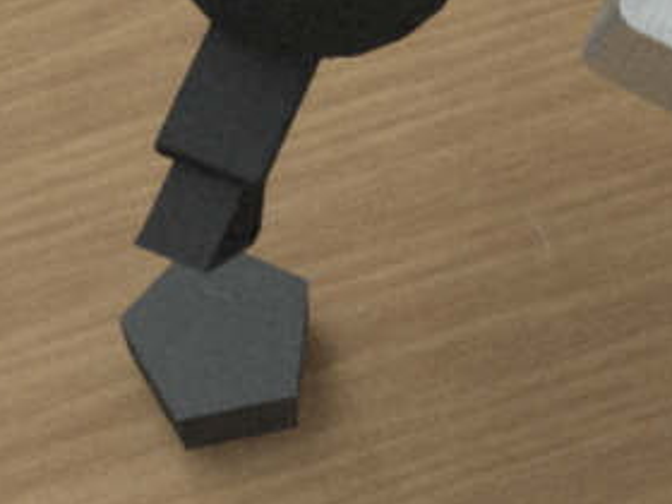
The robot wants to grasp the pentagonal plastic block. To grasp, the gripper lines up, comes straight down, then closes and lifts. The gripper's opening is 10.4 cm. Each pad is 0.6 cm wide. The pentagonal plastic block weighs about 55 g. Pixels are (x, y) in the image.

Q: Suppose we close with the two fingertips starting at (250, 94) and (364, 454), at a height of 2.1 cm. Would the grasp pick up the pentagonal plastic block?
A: No.
